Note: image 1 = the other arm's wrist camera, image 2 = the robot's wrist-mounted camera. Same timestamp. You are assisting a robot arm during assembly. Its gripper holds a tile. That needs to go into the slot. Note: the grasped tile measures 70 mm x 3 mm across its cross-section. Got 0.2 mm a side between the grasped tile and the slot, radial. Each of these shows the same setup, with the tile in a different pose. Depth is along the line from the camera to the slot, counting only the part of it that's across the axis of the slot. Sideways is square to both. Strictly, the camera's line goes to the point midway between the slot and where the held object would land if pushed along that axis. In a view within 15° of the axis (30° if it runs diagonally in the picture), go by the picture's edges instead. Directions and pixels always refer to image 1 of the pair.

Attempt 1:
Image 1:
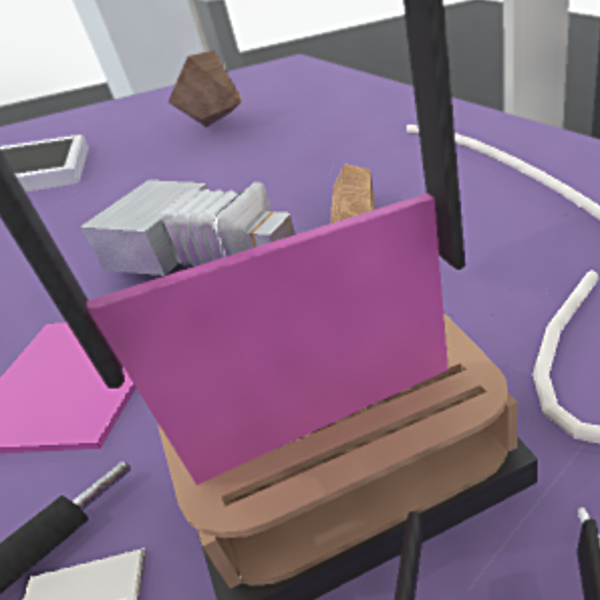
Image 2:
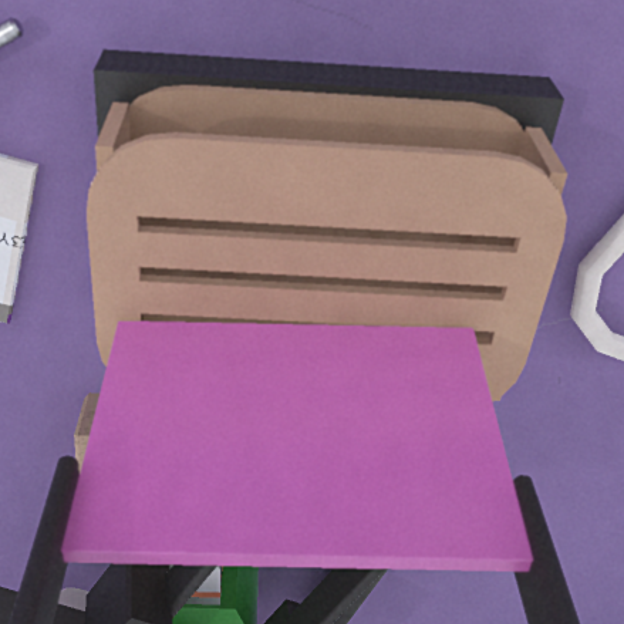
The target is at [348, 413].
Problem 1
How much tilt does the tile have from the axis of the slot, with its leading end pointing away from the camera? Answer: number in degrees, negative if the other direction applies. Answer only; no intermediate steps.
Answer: 3

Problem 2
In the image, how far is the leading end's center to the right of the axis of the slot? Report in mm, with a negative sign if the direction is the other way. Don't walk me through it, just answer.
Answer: -4.5

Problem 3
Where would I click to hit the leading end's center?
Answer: [331, 419]

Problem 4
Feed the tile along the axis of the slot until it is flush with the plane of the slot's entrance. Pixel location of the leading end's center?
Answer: [332, 420]

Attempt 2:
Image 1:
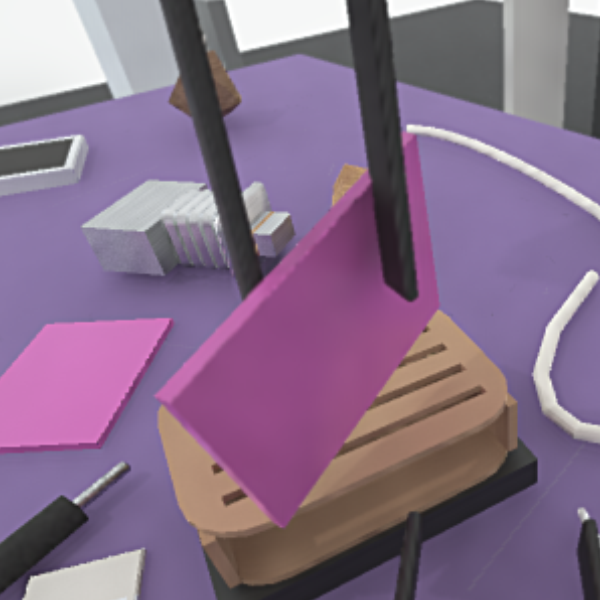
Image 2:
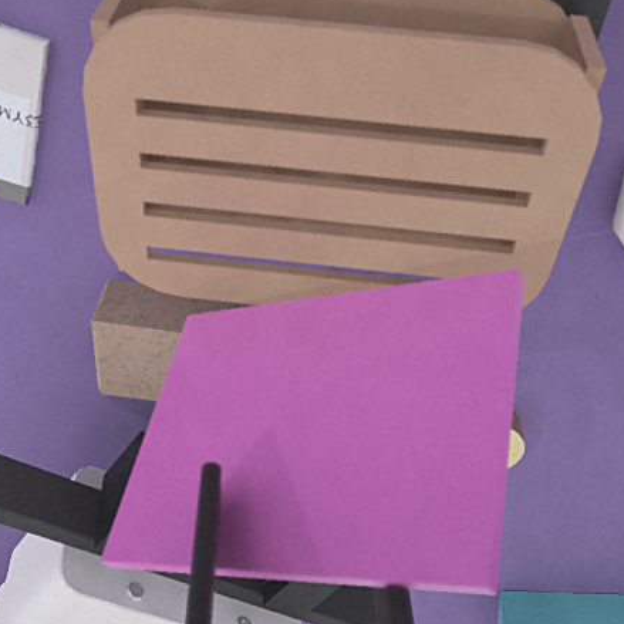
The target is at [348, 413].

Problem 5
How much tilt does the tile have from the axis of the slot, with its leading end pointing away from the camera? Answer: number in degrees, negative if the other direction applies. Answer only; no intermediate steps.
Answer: 14

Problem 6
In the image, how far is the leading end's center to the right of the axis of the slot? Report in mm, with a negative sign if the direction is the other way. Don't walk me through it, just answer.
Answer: 5.0

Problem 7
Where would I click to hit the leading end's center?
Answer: [366, 402]

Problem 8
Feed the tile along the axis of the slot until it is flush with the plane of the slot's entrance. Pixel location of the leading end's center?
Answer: [372, 429]

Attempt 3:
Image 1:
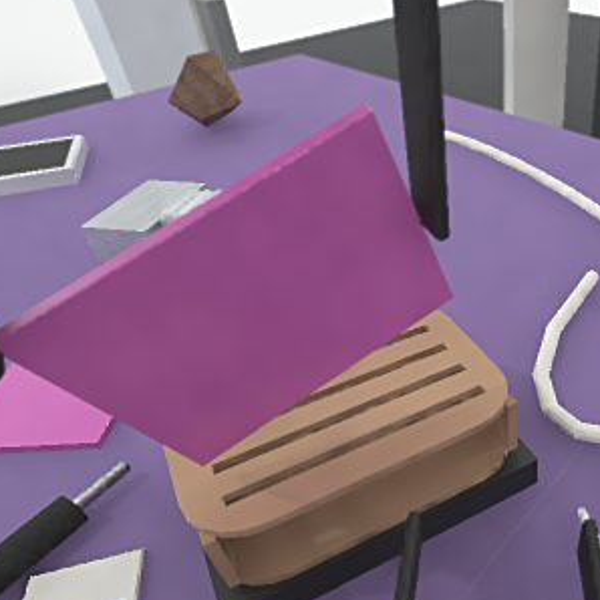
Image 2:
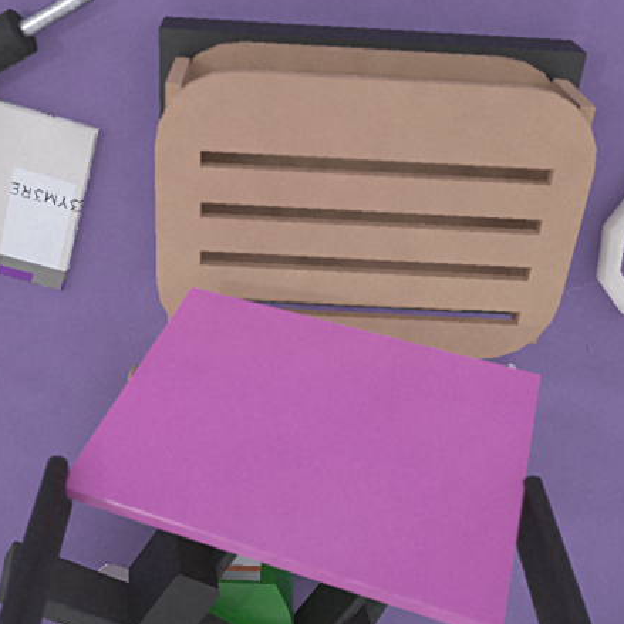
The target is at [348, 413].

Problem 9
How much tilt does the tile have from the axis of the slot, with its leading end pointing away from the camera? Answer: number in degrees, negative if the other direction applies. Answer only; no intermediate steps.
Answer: 14

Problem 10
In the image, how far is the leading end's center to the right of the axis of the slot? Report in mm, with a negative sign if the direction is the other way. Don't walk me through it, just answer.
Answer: -1.9

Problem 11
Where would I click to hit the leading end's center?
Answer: [329, 376]

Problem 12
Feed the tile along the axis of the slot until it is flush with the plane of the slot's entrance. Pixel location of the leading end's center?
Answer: [345, 429]

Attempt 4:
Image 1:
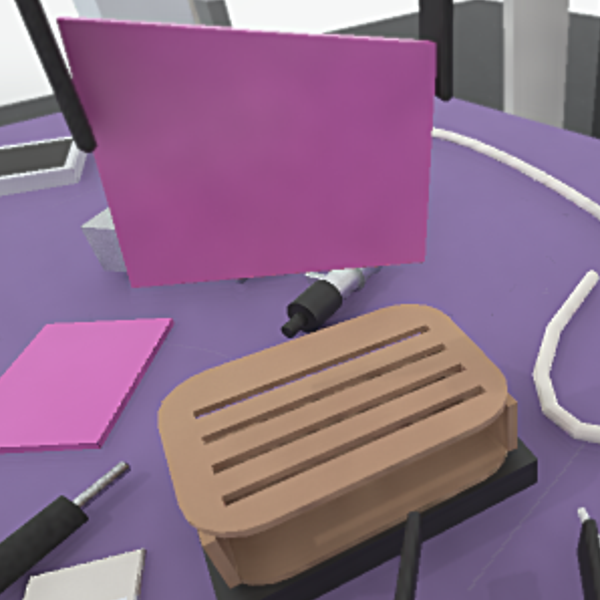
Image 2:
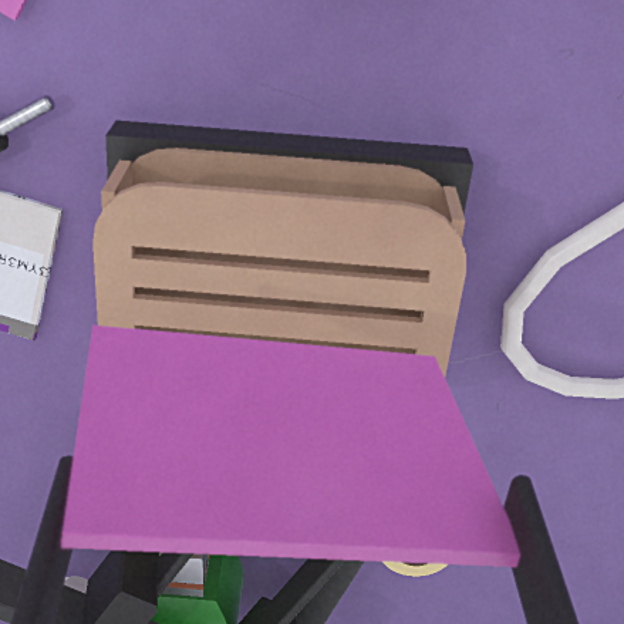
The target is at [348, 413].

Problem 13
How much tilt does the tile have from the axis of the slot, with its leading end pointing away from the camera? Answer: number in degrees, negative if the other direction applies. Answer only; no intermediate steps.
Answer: -2

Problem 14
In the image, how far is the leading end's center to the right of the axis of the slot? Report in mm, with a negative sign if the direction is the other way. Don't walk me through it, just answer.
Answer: -4.0

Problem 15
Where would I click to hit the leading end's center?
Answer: [291, 271]

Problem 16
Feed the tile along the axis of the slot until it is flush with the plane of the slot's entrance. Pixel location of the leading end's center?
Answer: [320, 369]

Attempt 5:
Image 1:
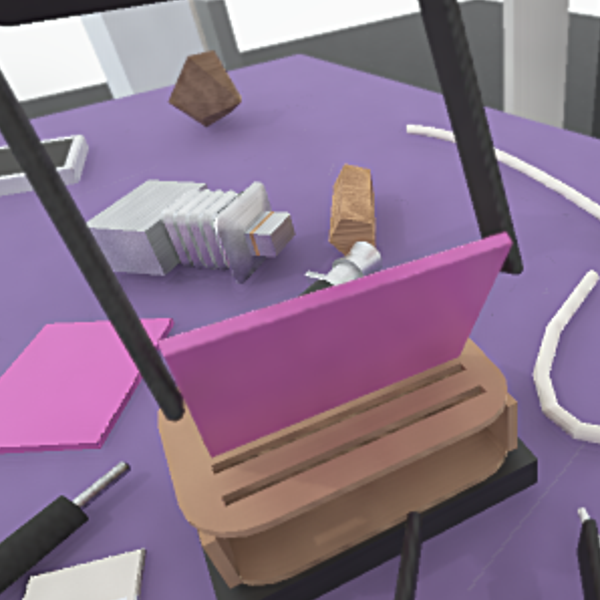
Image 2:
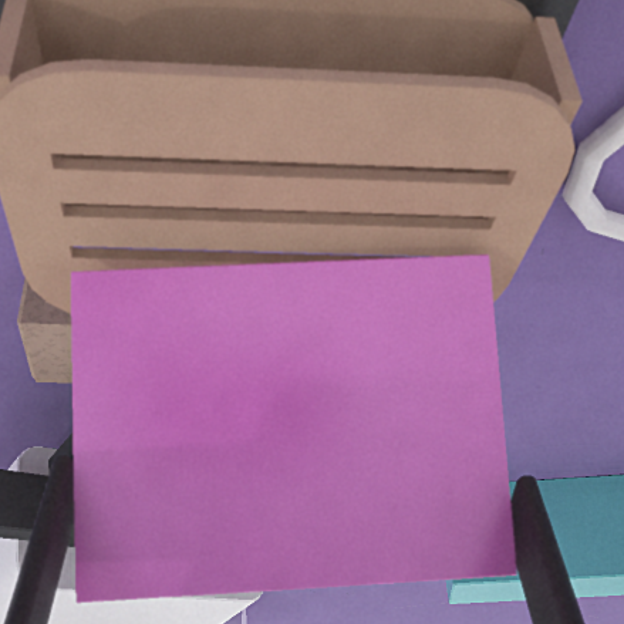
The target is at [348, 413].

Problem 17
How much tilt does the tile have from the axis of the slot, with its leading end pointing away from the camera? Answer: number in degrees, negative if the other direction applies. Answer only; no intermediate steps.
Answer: 26

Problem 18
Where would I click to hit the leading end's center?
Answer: [344, 398]

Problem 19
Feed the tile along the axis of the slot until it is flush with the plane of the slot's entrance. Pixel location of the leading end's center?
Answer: [347, 407]

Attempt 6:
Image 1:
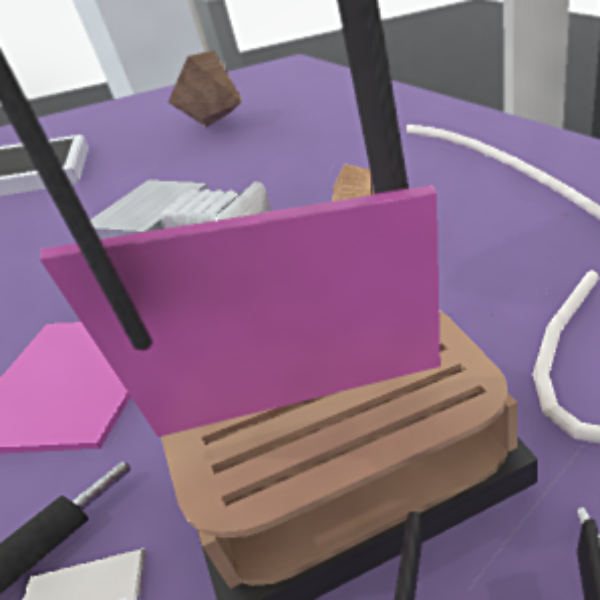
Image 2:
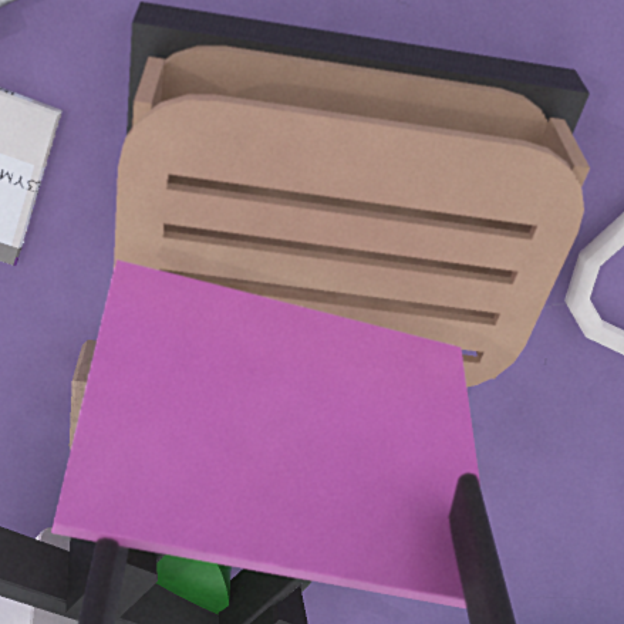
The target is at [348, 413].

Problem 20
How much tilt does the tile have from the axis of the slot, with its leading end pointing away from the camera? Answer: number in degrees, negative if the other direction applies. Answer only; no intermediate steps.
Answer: 9

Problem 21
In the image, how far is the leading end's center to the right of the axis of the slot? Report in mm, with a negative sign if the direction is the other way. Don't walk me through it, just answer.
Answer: -8.5

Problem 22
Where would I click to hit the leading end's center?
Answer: [307, 395]

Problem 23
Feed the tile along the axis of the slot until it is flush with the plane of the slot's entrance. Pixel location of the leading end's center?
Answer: [315, 419]
